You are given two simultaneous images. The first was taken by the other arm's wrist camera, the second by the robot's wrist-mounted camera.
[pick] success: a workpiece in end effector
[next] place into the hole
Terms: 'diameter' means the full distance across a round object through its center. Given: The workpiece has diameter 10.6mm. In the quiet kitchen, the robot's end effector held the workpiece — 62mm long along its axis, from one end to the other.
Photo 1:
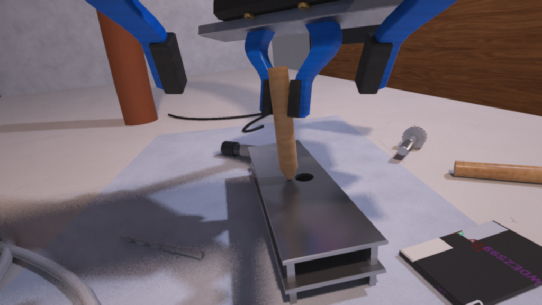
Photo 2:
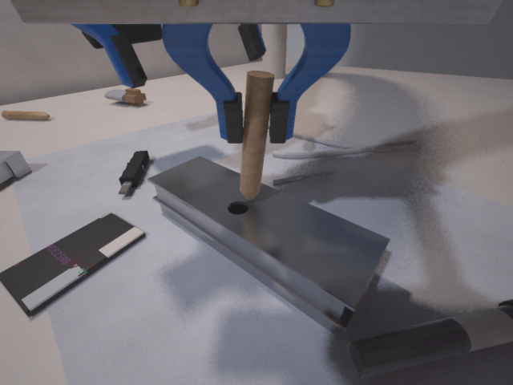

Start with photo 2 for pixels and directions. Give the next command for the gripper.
Swing the workpiece's back end 5 degrees left and 4 degrees farther from the camera, pivoting on its tip. Move the workpiece 6 mm left and 6 mm closer to the camera. Then guide it straight in.
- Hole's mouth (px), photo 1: [304, 177]
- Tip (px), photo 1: [289, 178]
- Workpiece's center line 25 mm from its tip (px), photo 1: [285, 135]
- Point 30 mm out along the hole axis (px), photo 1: [301, 127]
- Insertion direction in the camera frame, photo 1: [0.09, 0.93, 0.36]
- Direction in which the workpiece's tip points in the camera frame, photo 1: [0.12, 0.96, 0.25]
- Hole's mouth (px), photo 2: [238, 207]
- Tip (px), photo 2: [249, 198]
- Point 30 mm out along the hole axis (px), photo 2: [235, 154]
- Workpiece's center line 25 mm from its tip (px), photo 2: [252, 158]
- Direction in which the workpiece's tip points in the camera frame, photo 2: [-0.09, 0.78, 0.62]
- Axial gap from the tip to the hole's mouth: 1 mm
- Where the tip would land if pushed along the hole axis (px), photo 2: [249, 200]
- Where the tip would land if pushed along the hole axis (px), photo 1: [289, 179]
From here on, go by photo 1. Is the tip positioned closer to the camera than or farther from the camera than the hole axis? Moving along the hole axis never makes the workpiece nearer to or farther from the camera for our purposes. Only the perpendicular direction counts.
Closer
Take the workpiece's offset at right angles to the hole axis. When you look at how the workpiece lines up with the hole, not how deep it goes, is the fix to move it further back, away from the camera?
Yes
